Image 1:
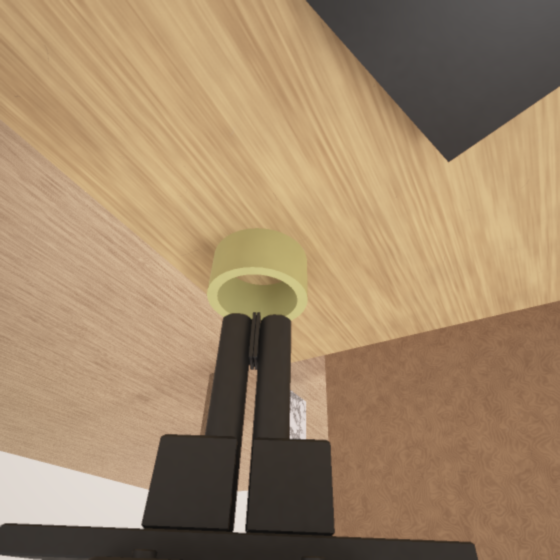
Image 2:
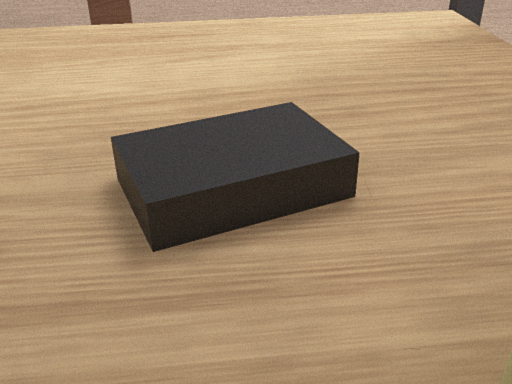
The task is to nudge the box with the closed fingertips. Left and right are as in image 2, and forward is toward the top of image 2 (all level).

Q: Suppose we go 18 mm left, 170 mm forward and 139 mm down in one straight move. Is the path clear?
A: Yes.
